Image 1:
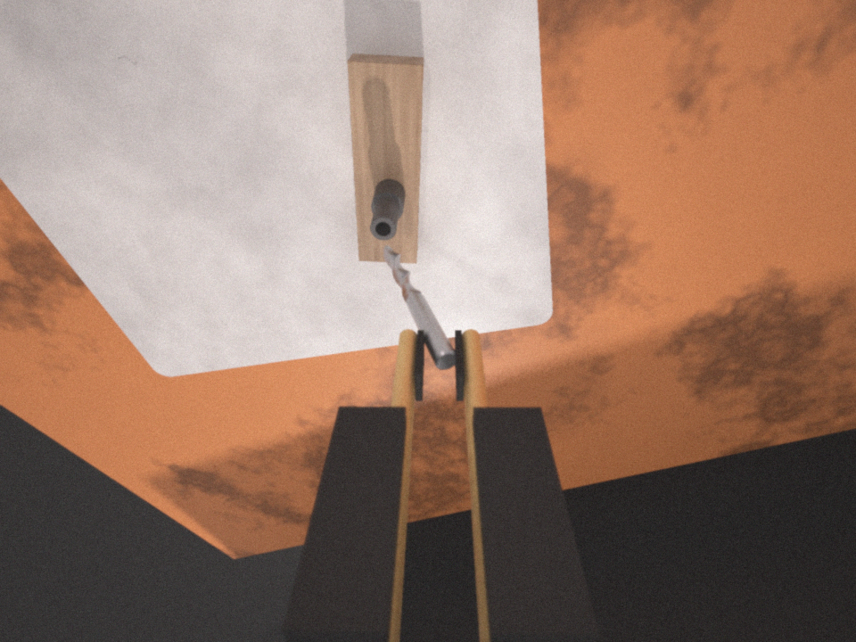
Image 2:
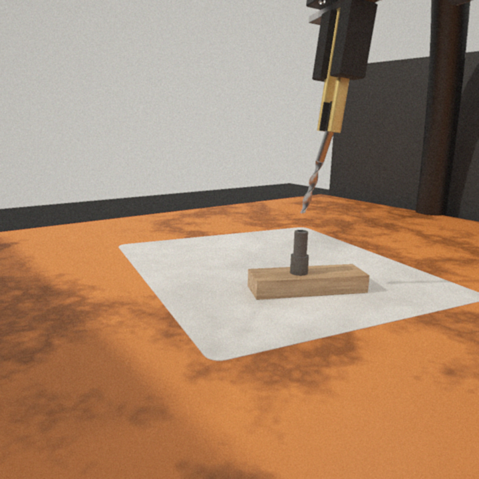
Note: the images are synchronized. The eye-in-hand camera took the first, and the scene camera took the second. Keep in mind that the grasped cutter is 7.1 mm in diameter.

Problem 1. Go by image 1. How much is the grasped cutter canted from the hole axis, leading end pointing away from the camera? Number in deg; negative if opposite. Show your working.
Leading end at (389, 251)
50 mm back along its center line: (417, 305)
If it were straight, that would be at (378, 324)
The difference has a component of 21.2 px nearer to the camera
At about 2.22 px/mm, that's 21.2 / 2.22 = 9.5 mm
Its back end leans asin(9.5 / 50) = 11° that way, so its leading end points further from the camera
Answer: 11
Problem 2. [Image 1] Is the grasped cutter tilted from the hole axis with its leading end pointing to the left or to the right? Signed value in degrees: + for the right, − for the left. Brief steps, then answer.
Leading end at (389, 251)
50 mm back along its center line: (417, 305)
If it were straight, that would be at (378, 324)
The difference has a component of 34.9 px to the right
At about 2.84 px/mm, that's 34.9 / 2.84 = 12.3 mm
Its back end leans asin(12.3 / 50) = 14° that way, so its leading end points to the left
Answer: -14
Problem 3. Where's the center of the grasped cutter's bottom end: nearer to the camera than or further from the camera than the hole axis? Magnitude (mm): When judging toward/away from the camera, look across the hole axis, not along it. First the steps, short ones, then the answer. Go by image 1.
Image 1: leading end at (389, 251), hole at (383, 229)
Image 2: leading end at (303, 212), hole at (301, 231)
Let g be the gap along the axis, d the offset away from image 1's camera, and s the offset to the right in image 1
s ≈ 4.5 mm
In image 1 it looks 8.8 mm out along the axis: 0.48 g + 0.88 d - 0.02 s = 8.8
In image 2 it looks 16.1 mm out along the axis: 0.97 g - 0.04 d - 0.23 s = 16.1
Solving: g = 17.7 mm, d = 0.5 mm
Answer: Further, 0.5 mm
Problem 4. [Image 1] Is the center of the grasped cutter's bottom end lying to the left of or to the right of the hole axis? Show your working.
Leading end at (389, 251), hole at (383, 229)
Gap along the axis ≈ 17.6 mm
Pushed straight in, it lands at (392, 231)
Its miss has a component of 9.8 px to the right
Scale that way ≈ 2.16 px/mm
Offset = 9.8 / 2.16 = 4.5 mm
Answer: Right
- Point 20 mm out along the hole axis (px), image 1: (379, 251)
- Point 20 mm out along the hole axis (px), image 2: (302, 208)
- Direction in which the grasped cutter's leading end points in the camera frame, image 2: [-0.22, 0.85, 0.47]
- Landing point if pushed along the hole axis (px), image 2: (301, 232)
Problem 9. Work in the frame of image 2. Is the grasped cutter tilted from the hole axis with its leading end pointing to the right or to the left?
Left
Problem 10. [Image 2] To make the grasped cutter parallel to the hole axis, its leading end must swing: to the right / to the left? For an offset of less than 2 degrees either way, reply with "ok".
Right
